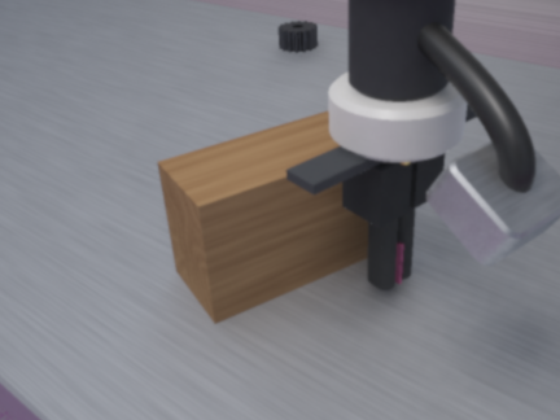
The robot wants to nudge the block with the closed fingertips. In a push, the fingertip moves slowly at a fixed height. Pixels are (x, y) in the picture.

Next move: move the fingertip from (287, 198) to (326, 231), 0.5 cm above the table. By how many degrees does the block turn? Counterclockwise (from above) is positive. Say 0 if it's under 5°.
-26
